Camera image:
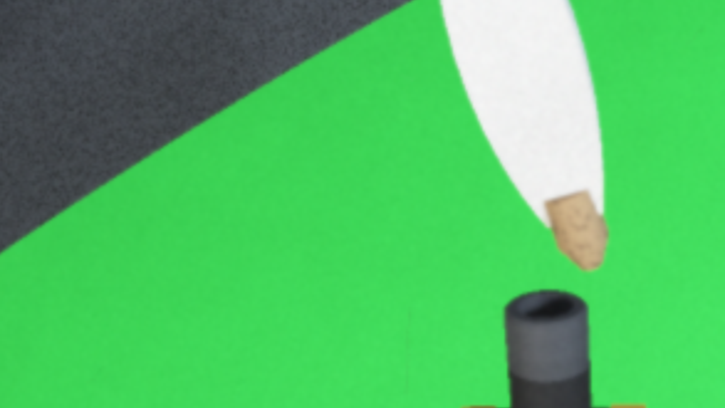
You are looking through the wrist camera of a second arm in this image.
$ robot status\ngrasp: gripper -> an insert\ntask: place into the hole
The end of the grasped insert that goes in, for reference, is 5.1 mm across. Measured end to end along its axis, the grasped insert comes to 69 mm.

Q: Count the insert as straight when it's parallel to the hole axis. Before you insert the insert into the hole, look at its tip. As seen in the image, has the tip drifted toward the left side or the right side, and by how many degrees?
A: The right side, 15 degrees
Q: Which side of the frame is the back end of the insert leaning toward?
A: Left
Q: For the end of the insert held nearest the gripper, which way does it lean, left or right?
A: left
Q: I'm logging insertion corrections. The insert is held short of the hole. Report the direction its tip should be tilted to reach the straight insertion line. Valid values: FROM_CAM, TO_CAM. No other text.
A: TO_CAM
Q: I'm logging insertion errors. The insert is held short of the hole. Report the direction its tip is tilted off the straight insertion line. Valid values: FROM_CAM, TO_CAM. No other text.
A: FROM_CAM
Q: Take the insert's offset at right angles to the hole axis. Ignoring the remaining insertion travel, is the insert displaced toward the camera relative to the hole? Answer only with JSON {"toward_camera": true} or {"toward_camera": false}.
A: {"toward_camera": true}
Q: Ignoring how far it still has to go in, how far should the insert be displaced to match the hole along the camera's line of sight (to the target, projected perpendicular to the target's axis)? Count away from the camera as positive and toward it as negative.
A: +3.8 mm
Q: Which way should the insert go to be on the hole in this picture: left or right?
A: left
